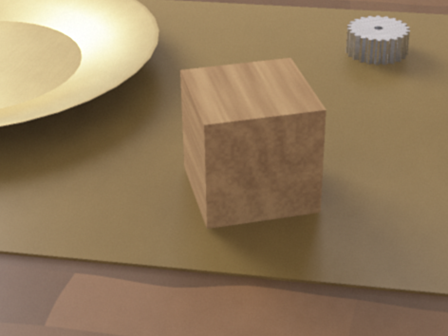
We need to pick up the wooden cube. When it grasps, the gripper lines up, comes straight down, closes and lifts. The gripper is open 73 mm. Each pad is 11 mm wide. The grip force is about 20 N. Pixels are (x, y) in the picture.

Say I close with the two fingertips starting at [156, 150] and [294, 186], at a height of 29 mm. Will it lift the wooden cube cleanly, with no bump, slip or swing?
No.
